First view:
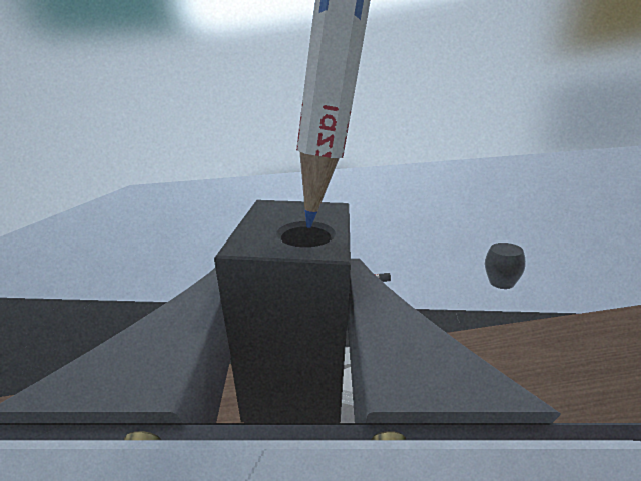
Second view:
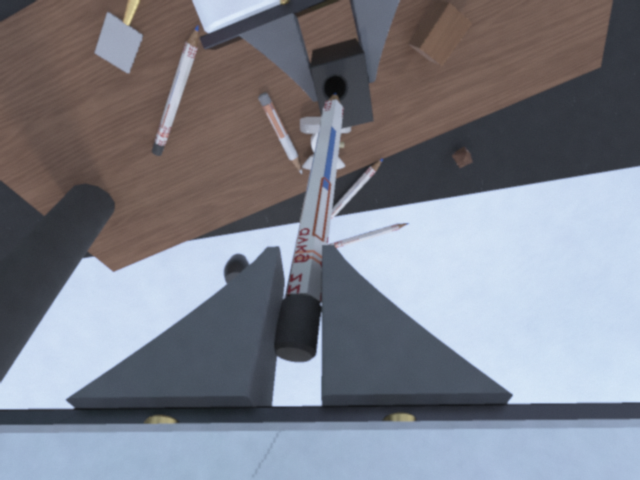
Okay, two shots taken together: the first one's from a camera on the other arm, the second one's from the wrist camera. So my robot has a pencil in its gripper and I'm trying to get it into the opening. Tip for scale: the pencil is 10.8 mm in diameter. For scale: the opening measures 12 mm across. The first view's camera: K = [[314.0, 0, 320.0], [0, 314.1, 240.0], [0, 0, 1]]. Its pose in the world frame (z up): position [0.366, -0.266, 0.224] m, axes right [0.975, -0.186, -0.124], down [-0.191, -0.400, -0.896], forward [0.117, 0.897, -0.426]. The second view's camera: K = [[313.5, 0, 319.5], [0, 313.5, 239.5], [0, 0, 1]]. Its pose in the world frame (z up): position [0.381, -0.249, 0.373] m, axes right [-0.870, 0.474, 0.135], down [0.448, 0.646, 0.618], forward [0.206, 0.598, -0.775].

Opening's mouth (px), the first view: (306,233)
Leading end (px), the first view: (308,227)
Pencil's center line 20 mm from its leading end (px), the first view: (321,144)
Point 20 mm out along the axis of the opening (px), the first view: (305,148)
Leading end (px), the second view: (335,94)
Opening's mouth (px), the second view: (335,88)
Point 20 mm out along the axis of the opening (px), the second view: (336,99)
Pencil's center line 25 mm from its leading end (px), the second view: (331,116)
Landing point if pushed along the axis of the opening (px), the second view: (335,94)
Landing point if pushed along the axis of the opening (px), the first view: (308,228)
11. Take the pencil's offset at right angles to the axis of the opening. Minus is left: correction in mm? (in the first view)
-1 mm
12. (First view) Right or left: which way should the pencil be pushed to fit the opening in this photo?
It should be pushed to the left.
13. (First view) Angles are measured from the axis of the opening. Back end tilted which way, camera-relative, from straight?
Away from the camera.
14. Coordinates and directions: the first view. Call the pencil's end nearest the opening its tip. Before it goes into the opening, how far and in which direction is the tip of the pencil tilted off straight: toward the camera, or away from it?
7° toward the camera
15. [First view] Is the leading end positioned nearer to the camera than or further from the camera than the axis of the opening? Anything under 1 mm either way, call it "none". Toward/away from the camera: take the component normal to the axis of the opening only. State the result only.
Further
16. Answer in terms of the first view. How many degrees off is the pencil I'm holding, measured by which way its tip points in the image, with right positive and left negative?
-8°
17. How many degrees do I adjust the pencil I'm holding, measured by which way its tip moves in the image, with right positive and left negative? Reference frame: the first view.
8°
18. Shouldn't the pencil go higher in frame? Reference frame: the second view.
Yes
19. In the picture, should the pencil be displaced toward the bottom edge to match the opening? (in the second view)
No
